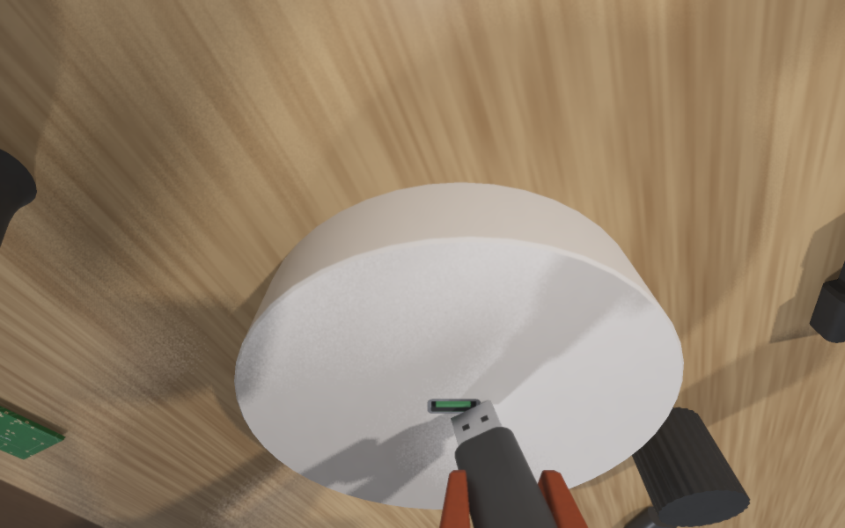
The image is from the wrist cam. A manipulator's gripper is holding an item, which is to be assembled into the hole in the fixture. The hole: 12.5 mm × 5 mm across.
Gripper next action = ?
Swing the item's rear end 9° left and 17° to the far side, pivoting on its tip. Turn it 23° clockwise, as seen from its rear end. Move the item 5.1 mm left and 1.4 mm to the near side. Then guide it straight in.
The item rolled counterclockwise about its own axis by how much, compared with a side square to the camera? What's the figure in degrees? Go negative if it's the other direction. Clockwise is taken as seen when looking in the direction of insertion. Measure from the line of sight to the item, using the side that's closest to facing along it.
5
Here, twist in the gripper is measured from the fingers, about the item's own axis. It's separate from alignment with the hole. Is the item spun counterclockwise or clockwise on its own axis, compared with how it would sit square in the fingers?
Counterclockwise
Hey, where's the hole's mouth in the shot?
(453, 406)
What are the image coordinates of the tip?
(472, 414)
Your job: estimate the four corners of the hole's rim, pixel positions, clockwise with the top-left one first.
(431, 400), (476, 400), (475, 411), (430, 411)
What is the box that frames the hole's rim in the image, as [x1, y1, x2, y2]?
[430, 400, 476, 411]
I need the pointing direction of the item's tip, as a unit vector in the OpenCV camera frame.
[-0.13, -0.32, 0.94]
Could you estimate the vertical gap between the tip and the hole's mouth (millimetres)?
2.0 mm
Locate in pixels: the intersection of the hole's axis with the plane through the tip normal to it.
(454, 412)
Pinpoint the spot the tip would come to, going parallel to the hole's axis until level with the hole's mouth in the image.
(472, 408)
